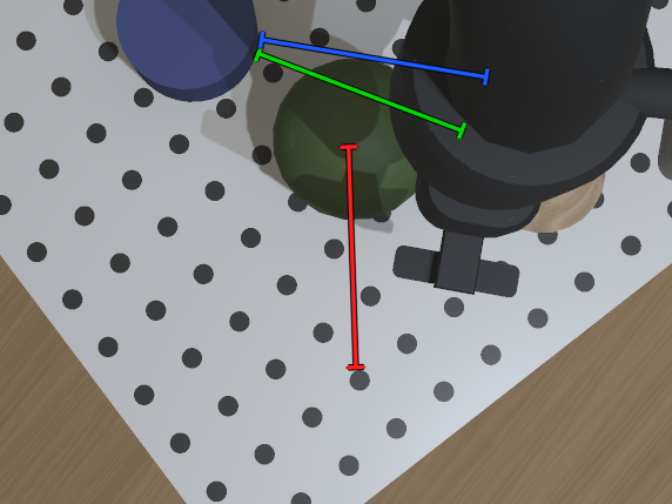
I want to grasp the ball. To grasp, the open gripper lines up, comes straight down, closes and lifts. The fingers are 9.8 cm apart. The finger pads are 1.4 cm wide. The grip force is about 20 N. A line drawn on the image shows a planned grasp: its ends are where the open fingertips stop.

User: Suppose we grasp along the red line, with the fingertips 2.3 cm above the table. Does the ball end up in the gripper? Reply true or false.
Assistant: false
